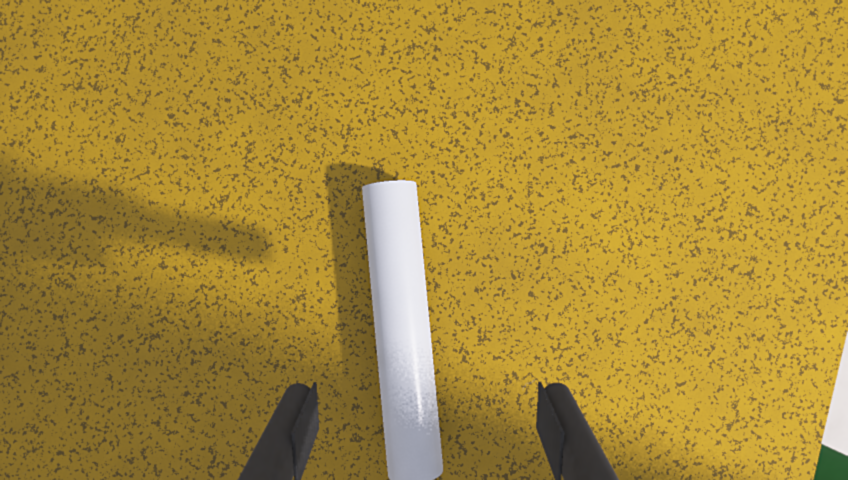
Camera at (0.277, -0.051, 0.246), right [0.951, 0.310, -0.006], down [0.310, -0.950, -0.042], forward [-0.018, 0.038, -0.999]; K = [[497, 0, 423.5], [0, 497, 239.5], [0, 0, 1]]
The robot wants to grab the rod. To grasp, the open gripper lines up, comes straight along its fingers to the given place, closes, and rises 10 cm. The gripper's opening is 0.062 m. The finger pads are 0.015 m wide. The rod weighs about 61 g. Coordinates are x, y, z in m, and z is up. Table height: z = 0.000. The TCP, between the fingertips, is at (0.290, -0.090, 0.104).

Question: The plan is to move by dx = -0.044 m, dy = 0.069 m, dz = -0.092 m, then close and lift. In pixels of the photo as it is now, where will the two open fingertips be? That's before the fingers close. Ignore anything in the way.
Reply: (318, 181) and (448, 180)

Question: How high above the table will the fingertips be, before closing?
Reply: 0.011 m

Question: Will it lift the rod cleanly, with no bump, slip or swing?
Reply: Yes
